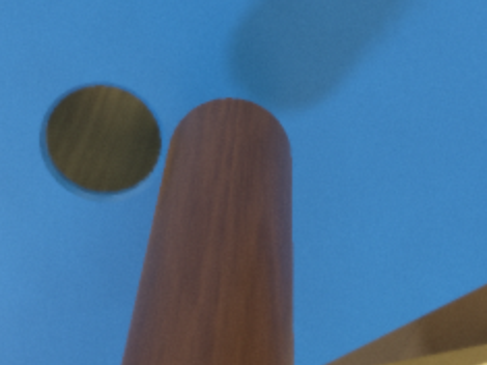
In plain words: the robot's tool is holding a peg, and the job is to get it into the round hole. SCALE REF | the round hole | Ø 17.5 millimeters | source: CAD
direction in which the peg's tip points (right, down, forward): [0.06, -0.55, 0.84]
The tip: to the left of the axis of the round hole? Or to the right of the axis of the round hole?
right
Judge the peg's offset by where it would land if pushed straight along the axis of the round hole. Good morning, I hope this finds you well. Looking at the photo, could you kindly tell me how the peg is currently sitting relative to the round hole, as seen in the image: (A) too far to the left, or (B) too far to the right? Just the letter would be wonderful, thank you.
B
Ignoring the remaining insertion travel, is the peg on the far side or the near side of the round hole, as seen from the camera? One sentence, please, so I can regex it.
It is on the near side.
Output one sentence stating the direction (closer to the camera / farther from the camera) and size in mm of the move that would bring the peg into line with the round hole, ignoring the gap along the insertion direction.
Move it 5.8 mm farther from the camera.
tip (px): [229, 157]
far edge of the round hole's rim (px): [98, 197]
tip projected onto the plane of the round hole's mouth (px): [229, 121]
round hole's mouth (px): [102, 144]
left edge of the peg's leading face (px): [168, 149]
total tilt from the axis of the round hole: 3°
